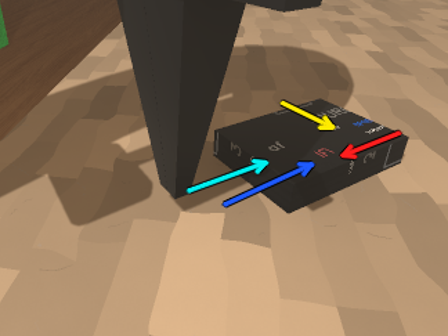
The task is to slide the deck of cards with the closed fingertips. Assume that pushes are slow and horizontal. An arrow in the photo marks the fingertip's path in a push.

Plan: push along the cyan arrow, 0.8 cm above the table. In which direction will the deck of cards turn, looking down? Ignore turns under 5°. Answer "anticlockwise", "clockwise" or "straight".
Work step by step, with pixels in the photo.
The push goes from (188, 190) to (265, 162).
In the photo, it goes mostly right.
The center of mass is at (306, 146).
The push's line passes through the center of mass.
Pushing right, through the center of mass, slides it with almost no turn.
Answer: straight
